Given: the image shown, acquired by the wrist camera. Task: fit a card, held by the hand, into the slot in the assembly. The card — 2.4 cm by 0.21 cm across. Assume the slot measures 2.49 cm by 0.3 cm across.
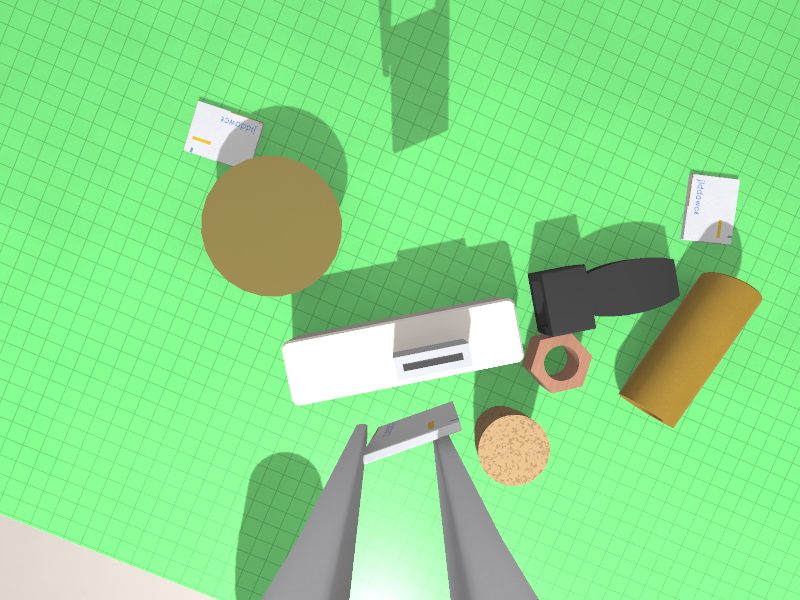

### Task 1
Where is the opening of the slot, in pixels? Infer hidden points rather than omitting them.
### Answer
(433, 361)
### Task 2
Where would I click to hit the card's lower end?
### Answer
(416, 417)
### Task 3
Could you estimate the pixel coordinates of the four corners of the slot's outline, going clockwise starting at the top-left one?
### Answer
(402, 364), (462, 352), (463, 359), (404, 371)
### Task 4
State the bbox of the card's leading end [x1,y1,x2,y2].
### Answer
[378, 400, 455, 433]
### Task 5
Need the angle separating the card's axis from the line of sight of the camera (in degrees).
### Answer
11°
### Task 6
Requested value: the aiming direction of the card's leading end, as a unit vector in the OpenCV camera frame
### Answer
[0.08, 0.09, 0.99]
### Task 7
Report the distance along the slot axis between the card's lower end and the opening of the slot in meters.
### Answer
Hard to tell when looking along the axis: probably 0.040 to 0.059 m. A look from the side would settle it.
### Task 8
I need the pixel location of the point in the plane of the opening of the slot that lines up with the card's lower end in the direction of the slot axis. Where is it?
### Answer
(409, 383)
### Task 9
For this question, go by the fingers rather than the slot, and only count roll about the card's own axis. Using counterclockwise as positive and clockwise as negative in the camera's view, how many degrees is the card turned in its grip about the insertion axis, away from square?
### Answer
+20°
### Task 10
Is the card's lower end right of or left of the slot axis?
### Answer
Left
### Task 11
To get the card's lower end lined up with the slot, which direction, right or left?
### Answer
Right
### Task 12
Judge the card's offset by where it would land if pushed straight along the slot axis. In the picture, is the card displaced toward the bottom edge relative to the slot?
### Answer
Yes
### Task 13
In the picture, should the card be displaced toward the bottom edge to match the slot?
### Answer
No
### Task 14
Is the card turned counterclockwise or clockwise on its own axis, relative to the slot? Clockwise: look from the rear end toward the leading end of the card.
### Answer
Counterclockwise
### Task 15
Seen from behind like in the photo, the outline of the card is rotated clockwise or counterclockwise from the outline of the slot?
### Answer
counterclockwise
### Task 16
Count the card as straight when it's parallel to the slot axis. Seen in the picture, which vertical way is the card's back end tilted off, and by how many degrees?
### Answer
Up, 7°
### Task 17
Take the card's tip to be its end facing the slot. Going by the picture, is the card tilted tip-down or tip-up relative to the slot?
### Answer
tip-down
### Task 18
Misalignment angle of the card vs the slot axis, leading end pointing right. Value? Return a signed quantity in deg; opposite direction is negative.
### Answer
6
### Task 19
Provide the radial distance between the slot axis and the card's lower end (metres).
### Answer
0.013 m
